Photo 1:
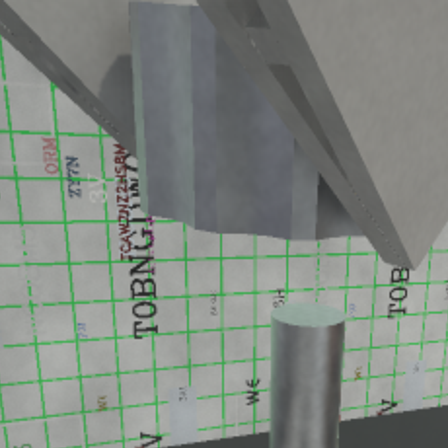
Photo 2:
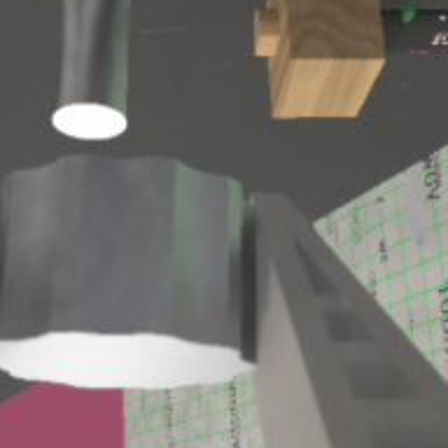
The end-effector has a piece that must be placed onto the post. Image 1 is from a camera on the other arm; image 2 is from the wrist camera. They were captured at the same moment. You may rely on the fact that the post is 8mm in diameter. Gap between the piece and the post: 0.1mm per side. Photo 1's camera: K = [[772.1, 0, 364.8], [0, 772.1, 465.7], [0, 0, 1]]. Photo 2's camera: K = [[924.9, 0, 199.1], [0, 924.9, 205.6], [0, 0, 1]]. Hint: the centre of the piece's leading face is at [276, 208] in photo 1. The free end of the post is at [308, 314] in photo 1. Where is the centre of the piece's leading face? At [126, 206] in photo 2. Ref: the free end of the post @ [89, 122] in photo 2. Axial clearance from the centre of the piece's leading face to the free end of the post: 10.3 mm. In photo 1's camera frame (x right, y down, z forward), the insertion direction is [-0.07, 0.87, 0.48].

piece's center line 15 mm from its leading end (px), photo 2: [119, 343]
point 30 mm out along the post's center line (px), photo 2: [74, 390]
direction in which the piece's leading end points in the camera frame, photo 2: [0.02, -0.93, 0.36]
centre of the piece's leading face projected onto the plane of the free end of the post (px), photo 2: [129, 121]
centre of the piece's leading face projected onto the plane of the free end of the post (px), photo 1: [274, 305]

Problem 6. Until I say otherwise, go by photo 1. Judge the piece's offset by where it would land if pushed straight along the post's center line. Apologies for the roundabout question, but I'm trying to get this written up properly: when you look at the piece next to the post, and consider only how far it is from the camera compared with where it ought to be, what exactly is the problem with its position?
It's too far from the camera
